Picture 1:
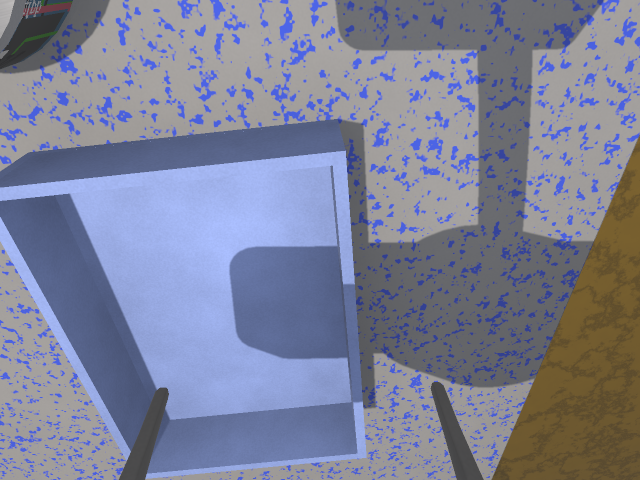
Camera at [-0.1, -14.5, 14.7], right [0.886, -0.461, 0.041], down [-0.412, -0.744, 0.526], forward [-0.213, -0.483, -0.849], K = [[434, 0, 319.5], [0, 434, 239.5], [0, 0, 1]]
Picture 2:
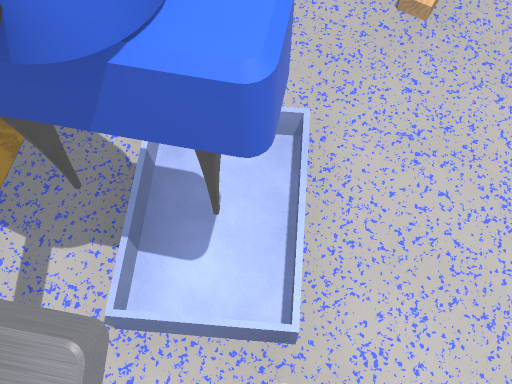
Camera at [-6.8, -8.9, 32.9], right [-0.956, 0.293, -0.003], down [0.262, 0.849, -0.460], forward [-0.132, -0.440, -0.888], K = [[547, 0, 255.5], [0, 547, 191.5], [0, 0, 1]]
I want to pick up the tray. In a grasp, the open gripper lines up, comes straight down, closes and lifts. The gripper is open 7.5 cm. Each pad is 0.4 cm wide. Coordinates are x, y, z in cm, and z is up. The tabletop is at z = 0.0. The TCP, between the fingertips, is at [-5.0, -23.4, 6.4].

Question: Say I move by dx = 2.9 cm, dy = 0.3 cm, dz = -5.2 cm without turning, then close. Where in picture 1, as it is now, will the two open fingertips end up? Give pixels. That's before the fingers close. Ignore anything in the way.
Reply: [262, 243] and [464, 242]

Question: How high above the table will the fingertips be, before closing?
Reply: 1.2 cm

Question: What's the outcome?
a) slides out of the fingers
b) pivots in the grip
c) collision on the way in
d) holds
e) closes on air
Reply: d
